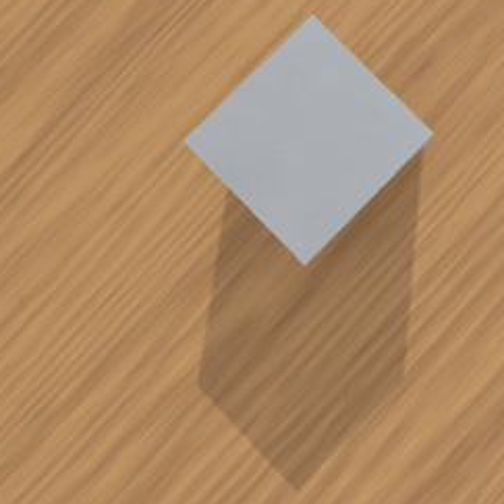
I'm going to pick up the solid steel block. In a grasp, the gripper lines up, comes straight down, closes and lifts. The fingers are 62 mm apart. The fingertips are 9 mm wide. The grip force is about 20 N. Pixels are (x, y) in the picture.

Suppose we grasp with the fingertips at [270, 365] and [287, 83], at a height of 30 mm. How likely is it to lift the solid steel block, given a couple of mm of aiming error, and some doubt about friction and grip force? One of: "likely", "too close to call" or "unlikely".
unlikely
